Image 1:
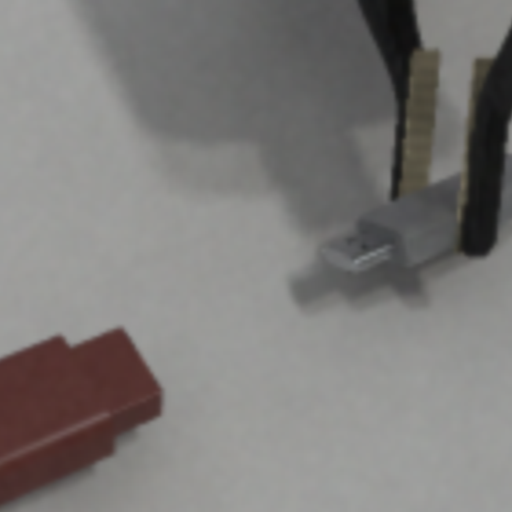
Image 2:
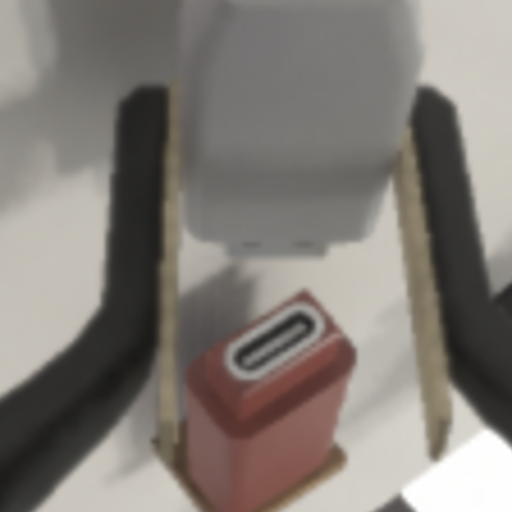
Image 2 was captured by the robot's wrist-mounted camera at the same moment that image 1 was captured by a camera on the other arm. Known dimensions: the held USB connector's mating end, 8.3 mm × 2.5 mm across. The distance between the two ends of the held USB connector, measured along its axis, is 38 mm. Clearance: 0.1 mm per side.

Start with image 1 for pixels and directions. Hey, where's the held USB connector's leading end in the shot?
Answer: (338, 260)
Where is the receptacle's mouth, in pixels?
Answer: (143, 370)
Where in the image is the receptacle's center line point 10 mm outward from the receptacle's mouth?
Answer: (211, 340)
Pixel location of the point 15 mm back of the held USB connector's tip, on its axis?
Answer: (428, 221)
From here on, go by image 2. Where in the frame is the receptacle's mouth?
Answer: (274, 341)
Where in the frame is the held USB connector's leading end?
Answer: (274, 244)
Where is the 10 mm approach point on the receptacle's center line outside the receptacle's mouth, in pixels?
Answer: (279, 306)
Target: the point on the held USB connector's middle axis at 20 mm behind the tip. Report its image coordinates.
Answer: (290, 126)
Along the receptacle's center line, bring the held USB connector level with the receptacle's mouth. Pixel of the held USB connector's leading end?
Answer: (260, 370)
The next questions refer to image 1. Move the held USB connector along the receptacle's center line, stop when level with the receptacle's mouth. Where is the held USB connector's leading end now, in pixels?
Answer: (133, 347)
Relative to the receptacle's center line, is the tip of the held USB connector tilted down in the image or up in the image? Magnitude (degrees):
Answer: 1 degree down
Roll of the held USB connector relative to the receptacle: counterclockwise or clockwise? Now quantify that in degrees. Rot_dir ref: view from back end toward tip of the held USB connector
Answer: 35 degrees clockwise
